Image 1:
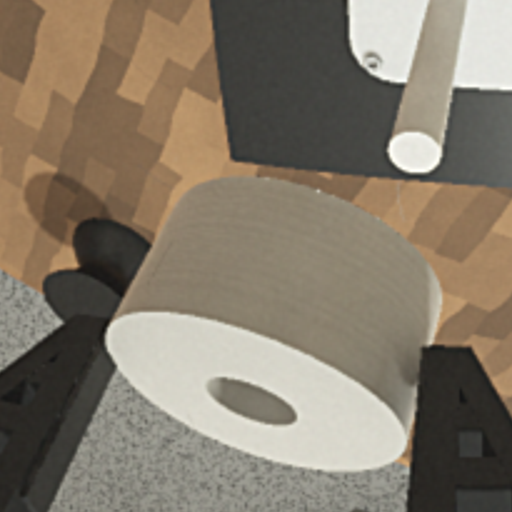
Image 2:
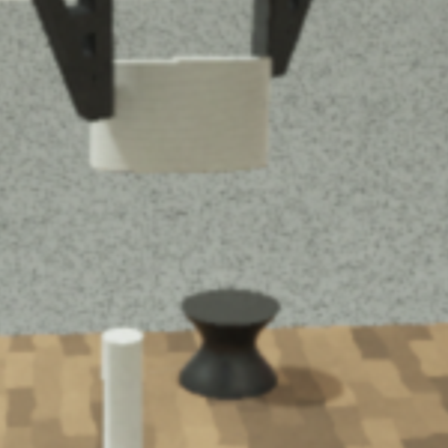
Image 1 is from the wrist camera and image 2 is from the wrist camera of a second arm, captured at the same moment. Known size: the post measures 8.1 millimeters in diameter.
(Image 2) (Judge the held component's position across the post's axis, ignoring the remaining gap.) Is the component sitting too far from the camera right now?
No

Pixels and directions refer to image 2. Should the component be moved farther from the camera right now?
Yes

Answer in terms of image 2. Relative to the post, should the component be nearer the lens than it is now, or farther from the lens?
Farther

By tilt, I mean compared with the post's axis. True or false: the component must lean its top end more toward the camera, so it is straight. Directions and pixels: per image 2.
True

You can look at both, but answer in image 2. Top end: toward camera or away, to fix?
toward

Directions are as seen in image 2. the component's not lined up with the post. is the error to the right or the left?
to the right

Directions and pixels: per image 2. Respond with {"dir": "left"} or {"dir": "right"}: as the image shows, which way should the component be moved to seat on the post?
{"dir": "left"}

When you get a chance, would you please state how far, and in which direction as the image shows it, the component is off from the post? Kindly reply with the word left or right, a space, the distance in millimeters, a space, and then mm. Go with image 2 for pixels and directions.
right 11 mm
